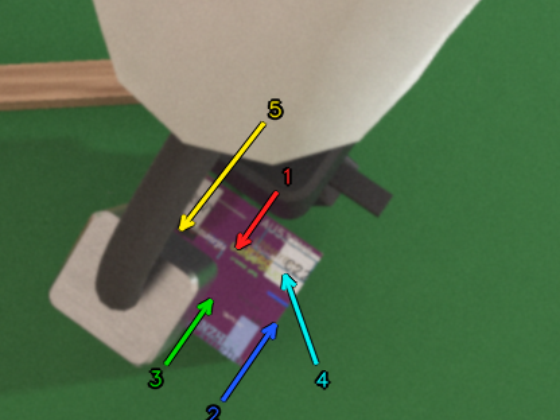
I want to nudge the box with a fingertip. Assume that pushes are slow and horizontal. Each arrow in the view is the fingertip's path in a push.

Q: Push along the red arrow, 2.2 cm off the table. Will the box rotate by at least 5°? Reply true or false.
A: false

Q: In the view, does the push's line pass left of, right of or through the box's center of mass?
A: Through it

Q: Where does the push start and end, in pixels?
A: From (276, 193) to (238, 246)
